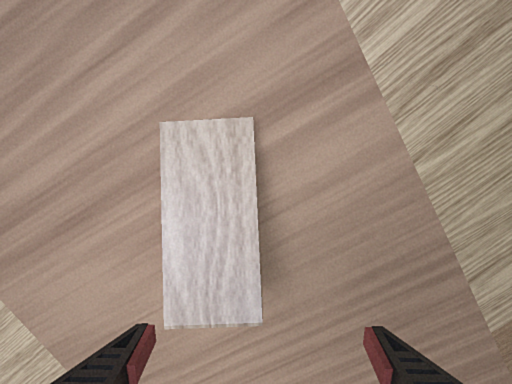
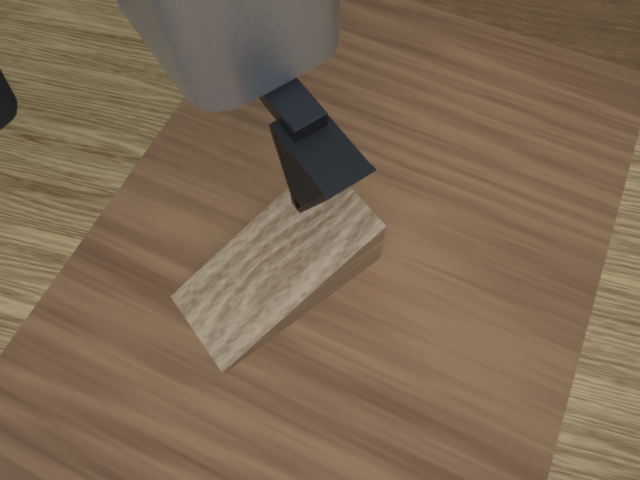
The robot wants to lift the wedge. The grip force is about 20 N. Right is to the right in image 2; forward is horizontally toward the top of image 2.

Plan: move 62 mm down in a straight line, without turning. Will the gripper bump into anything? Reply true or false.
true
